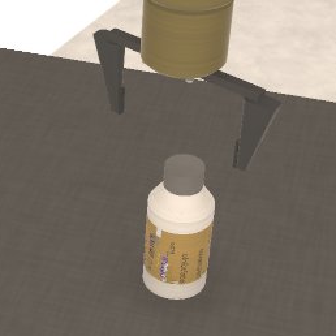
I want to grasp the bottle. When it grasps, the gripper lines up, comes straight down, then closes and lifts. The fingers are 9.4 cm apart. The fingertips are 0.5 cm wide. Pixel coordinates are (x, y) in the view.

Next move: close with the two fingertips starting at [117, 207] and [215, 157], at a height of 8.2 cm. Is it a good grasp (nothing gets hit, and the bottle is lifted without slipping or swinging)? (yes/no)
no
